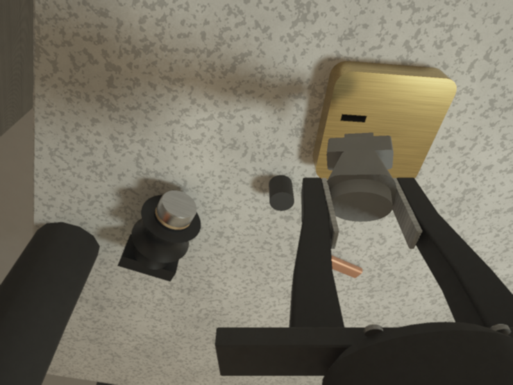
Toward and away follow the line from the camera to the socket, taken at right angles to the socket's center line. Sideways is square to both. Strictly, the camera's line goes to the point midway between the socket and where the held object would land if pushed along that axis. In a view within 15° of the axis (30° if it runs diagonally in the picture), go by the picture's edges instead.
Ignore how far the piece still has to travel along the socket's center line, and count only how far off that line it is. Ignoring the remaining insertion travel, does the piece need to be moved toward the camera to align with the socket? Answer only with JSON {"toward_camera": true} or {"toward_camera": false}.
{"toward_camera": false}

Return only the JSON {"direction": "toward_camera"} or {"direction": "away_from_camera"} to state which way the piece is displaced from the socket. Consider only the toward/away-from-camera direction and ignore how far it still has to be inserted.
{"direction": "toward_camera"}

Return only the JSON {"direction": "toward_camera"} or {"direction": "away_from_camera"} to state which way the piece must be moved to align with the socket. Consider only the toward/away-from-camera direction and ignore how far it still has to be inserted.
{"direction": "away_from_camera"}

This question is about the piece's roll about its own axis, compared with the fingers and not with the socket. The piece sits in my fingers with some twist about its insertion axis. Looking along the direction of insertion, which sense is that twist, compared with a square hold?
Counterclockwise

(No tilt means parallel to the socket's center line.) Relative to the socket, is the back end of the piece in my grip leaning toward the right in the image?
No

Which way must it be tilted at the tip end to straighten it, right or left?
left

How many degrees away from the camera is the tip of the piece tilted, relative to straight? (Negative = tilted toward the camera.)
7°

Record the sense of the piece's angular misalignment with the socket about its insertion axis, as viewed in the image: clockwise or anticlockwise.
anticlockwise

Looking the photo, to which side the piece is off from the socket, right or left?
Left

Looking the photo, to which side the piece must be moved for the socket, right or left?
Right

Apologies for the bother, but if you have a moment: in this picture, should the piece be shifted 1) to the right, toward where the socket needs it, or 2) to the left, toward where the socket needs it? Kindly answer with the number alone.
1
